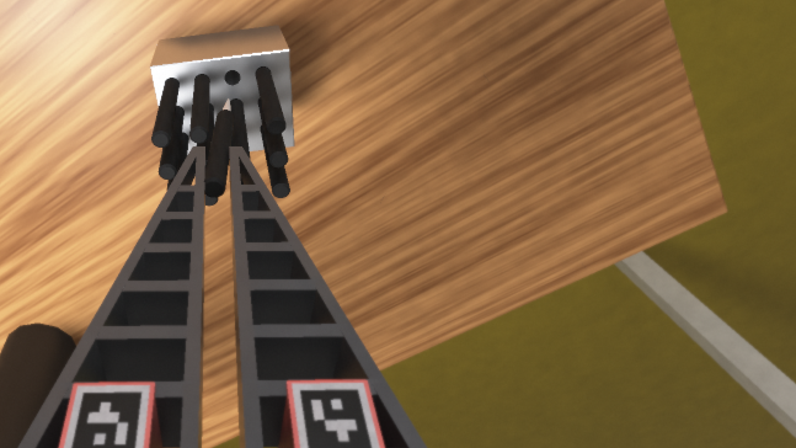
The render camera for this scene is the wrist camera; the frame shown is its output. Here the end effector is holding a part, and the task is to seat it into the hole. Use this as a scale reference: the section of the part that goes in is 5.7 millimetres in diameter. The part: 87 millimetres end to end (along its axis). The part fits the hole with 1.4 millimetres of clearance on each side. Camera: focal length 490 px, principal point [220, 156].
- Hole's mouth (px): [232, 77]
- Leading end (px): [228, 99]
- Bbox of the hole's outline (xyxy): [224, 70, 240, 85]
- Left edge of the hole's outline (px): [224, 78]
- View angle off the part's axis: 21°
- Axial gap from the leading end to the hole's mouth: 20.2 mm
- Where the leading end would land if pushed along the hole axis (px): [227, 84]
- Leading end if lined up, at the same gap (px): [233, 92]
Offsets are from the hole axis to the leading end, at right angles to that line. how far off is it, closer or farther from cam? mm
farther, 3.8 mm
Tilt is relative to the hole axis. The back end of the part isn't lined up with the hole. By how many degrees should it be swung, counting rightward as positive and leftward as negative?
+5°
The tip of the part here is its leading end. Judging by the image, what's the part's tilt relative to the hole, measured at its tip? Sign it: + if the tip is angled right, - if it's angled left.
5°
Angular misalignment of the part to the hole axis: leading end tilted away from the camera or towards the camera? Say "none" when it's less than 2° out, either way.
Away
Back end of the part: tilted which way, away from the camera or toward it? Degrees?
Toward the camera, 3°
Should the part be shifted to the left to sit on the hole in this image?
No
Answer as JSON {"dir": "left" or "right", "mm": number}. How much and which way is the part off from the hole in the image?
{"dir": "left", "mm": 3.0}
